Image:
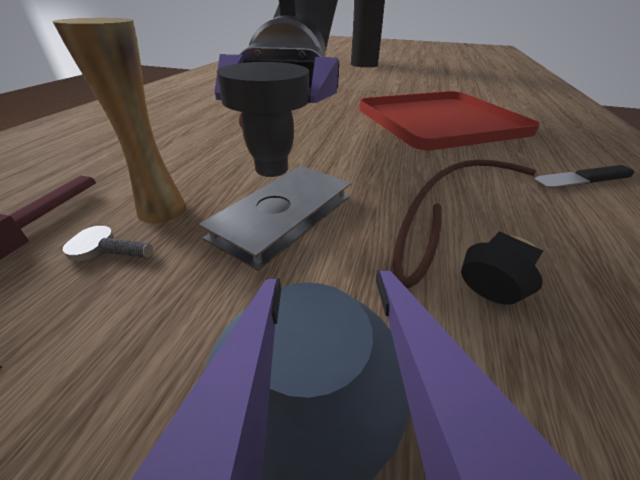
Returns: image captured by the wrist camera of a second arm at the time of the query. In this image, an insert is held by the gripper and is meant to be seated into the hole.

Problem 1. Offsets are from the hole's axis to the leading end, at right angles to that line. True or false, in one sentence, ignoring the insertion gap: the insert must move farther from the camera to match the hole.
False, it must not move farther from the camera.
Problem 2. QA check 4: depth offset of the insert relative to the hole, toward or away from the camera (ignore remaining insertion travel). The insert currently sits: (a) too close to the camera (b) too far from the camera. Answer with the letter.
b
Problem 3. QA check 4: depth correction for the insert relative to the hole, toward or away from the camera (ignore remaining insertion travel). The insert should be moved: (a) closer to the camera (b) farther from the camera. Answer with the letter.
a
